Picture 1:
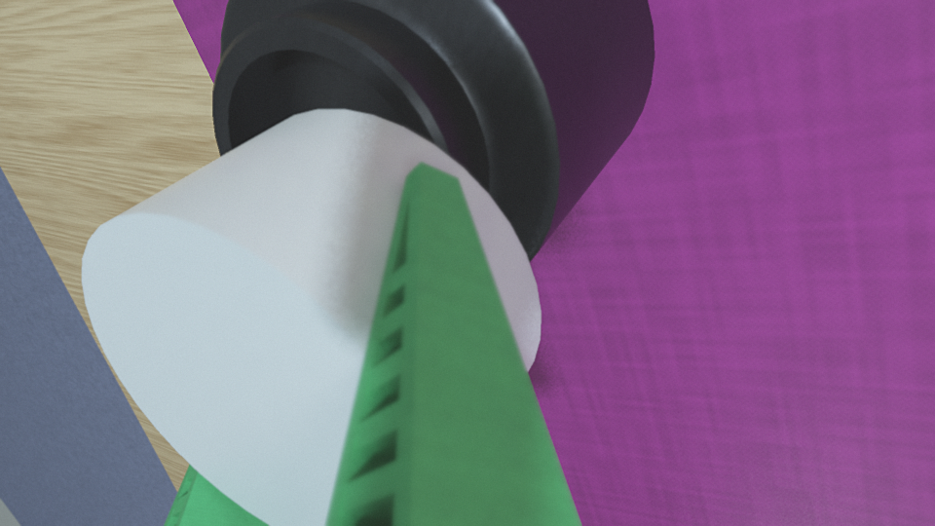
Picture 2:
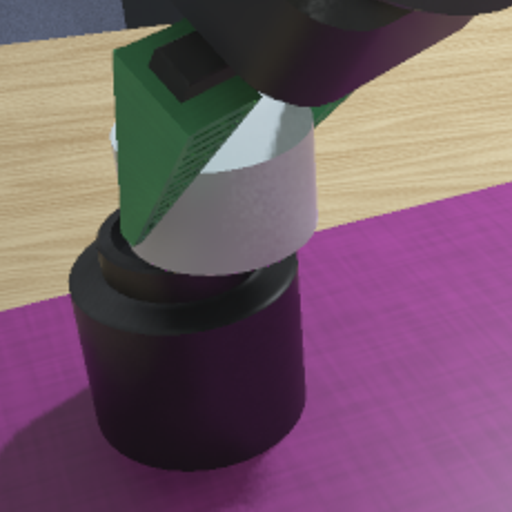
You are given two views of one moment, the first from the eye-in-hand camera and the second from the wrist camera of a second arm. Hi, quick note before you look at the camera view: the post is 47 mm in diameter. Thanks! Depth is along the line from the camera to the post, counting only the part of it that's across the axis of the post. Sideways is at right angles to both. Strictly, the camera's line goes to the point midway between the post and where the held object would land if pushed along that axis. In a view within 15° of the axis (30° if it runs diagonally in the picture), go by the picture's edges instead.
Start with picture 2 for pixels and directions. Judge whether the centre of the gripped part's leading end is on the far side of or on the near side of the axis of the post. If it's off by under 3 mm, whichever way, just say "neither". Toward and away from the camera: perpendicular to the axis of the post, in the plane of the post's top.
Near side
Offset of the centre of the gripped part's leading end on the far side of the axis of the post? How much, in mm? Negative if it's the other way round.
-12.1
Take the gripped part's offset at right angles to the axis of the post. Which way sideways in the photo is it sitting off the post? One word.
right
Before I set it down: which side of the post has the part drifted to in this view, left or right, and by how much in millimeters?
Right, 12.5 millimeters
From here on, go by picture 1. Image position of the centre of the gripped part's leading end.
(381, 275)
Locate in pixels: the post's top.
(324, 173)
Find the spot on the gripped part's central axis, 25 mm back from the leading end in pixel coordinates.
(268, 382)
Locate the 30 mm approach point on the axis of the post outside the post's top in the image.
(174, 277)
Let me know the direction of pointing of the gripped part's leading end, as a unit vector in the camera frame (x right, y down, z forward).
[0.47, -0.52, 0.71]
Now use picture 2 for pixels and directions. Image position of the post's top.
(177, 226)
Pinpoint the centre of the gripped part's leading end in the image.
(222, 223)
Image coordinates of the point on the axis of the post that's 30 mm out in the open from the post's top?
(164, 130)
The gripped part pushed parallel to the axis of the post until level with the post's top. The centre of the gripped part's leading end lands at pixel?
(224, 243)
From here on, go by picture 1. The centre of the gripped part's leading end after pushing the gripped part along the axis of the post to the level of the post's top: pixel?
(404, 253)
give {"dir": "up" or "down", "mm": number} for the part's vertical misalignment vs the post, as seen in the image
{"dir": "down", "mm": 17.2}
